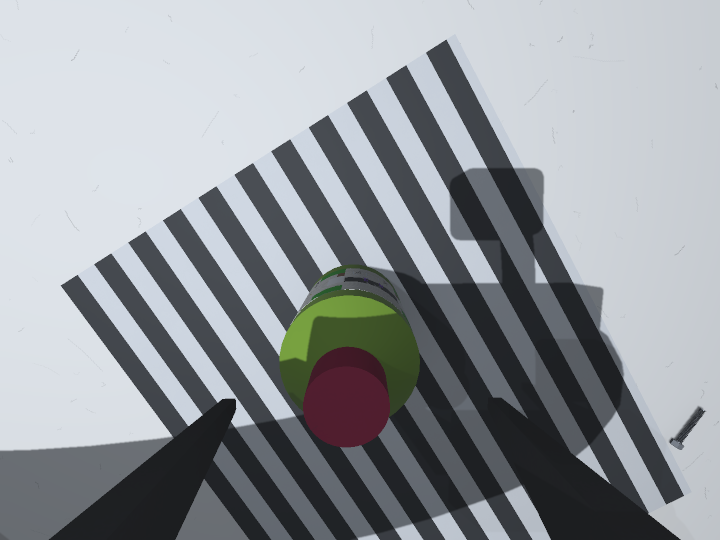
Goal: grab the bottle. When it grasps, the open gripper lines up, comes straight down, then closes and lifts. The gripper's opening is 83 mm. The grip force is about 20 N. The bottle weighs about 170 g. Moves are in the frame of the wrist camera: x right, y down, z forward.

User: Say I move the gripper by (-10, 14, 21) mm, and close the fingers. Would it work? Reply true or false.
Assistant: false

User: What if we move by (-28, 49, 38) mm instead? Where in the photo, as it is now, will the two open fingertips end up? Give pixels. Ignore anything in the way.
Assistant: (200, 486) and (393, 485)

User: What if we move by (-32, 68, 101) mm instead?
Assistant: (235, 460) and (376, 459)

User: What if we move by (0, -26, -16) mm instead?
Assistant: (218, 331) and (506, 330)
